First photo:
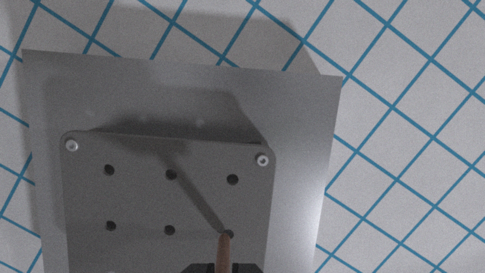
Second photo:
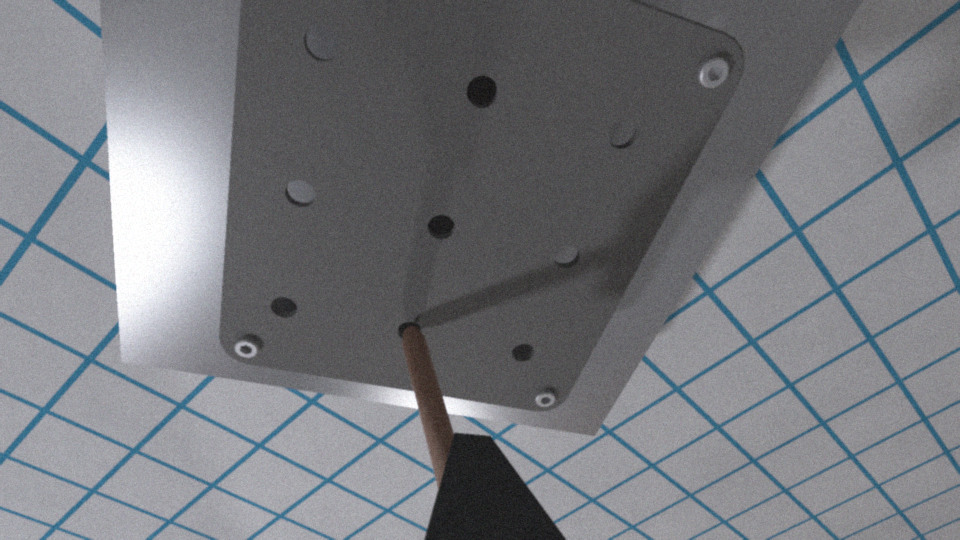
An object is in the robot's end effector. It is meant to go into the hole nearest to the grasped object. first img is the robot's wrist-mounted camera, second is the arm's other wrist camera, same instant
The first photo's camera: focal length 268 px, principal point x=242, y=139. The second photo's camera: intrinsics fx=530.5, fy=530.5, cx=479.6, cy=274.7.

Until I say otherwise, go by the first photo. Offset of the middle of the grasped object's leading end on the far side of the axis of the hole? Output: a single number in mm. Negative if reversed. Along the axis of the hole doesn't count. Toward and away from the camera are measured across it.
0

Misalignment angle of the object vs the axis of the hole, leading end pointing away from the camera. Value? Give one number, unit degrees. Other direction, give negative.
13

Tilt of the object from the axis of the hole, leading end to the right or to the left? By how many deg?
1° left
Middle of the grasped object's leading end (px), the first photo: x=224, y=236
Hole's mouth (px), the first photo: x=228, y=234
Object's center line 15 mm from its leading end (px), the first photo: x=223, y=252
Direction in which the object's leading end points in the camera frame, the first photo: [-0.05, -0.01, 1.00]
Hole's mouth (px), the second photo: x=409, y=331
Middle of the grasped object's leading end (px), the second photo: x=411, y=332
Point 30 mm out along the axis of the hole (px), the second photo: x=402, y=457
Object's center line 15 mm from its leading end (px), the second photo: x=427, y=391
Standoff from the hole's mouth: 2 mm
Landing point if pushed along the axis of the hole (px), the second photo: x=411, y=326
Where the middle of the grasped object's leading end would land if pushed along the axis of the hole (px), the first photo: x=224, y=234
